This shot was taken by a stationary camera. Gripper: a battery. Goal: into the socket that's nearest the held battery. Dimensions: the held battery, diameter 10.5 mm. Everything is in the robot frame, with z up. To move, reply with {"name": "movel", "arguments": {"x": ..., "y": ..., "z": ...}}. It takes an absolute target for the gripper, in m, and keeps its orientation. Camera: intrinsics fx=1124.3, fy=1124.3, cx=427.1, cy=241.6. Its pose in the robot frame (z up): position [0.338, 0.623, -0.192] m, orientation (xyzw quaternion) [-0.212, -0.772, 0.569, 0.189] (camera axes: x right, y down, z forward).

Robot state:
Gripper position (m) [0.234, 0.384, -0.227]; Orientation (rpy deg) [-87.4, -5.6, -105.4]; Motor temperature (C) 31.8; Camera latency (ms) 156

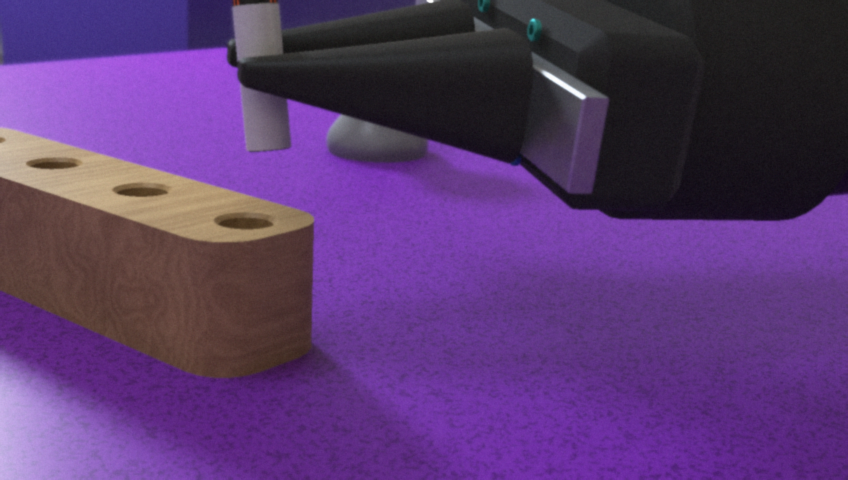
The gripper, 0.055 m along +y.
{"name": "movel", "arguments": {"x": 0.234, "y": 0.439, "z": -0.227}}
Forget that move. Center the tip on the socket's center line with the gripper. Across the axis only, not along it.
{"name": "movel", "arguments": {"x": 0.239, "y": 0.382, "z": -0.227}}
